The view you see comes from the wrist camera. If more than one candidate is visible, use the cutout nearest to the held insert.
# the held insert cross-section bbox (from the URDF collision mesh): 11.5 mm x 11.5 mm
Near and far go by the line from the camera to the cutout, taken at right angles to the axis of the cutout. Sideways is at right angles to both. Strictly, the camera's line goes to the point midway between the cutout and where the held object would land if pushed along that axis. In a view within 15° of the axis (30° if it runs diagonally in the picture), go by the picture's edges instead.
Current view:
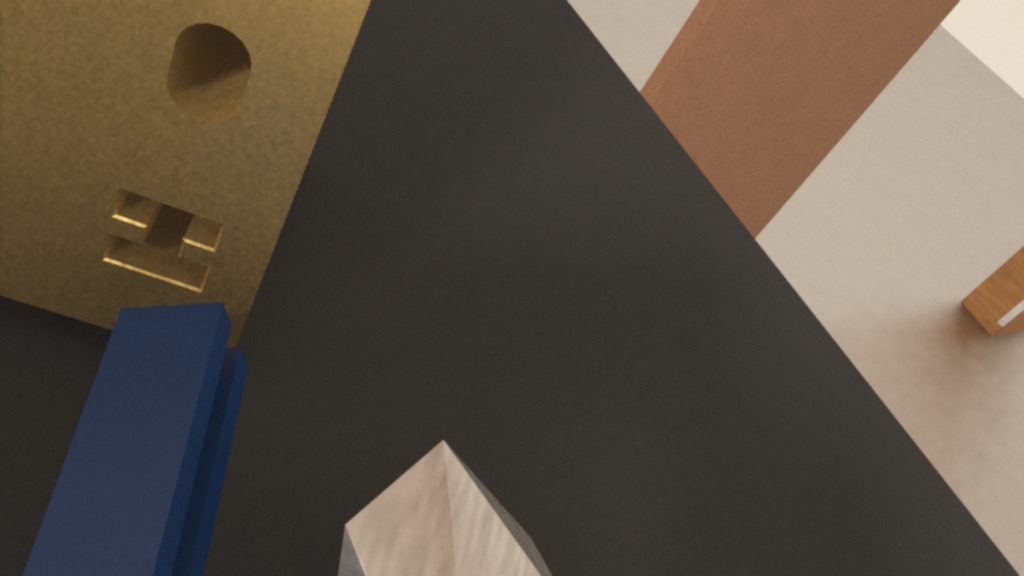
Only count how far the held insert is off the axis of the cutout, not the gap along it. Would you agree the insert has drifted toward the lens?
No

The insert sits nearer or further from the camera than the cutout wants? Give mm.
Further, 0.7 mm.

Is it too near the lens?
No

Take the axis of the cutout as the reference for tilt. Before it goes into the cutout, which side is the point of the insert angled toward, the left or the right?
It's angled toward the left.

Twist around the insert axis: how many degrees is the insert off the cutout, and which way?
27.8°, counterclockwise

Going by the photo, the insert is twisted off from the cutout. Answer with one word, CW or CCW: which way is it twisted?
CCW

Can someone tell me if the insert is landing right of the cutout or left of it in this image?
It's landing right of it.

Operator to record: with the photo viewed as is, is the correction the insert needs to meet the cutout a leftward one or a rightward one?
Leftward
